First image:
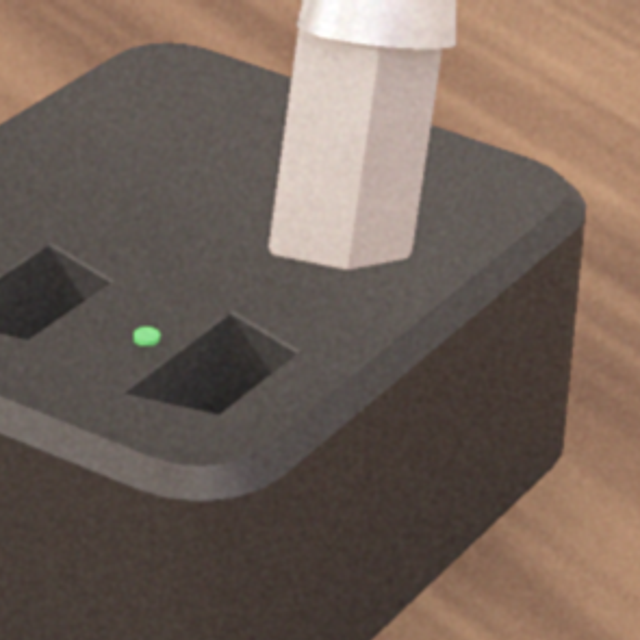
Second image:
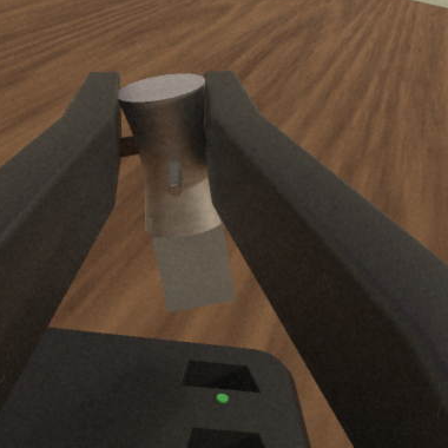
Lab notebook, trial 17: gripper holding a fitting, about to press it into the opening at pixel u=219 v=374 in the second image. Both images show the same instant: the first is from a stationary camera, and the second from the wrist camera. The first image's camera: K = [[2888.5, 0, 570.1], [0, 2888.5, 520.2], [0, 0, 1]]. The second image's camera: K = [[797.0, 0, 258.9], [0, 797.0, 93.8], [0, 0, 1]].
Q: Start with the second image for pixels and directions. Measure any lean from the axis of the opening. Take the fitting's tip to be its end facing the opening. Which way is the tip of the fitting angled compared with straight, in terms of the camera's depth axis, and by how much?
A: Away from the camera, 9°
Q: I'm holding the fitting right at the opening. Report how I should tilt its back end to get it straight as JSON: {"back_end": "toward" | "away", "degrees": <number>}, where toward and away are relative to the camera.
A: {"back_end": "away", "degrees": 9}
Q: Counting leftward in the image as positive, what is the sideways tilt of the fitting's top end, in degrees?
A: 18°
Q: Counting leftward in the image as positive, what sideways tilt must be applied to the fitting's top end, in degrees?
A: -18°
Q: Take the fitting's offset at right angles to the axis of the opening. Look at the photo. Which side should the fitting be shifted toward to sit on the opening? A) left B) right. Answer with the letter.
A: B
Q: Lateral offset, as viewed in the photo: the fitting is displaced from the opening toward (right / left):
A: Left
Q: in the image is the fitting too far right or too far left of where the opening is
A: too far left
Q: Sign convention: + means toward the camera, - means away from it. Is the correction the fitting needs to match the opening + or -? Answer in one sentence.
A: The correction is +.
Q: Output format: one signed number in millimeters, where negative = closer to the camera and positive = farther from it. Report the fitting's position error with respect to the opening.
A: 7.2
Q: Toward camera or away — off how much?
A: 7.2 mm away from the camera.
